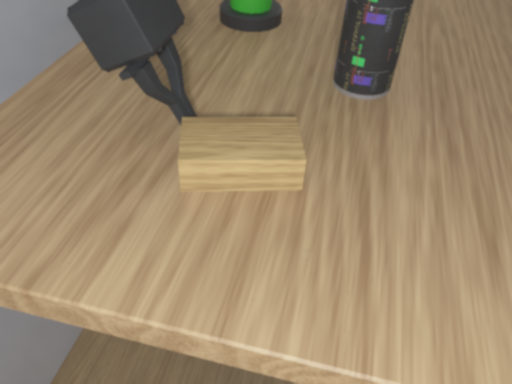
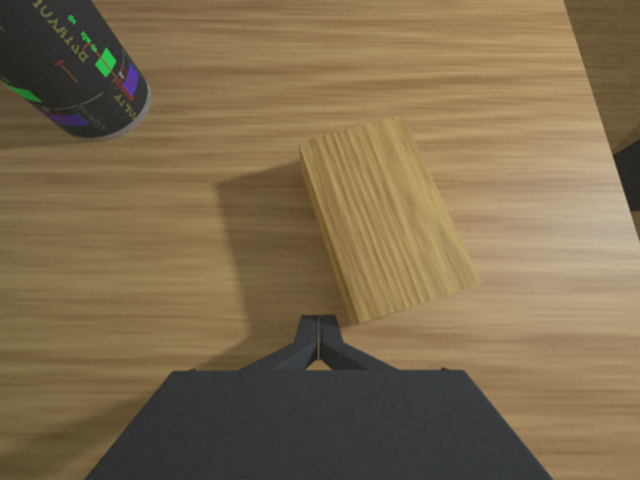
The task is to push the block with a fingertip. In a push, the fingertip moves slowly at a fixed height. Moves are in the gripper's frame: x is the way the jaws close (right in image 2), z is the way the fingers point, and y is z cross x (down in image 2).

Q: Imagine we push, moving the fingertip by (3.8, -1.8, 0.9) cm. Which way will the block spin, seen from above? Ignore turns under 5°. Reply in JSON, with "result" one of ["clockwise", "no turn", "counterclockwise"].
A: {"result": "counterclockwise"}

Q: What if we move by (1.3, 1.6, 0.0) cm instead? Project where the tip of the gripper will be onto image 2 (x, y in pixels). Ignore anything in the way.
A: (342, 350)

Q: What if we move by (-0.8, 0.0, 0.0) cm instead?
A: (304, 323)

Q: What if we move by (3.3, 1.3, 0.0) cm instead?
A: (379, 345)

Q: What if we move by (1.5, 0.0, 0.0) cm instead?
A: (346, 322)
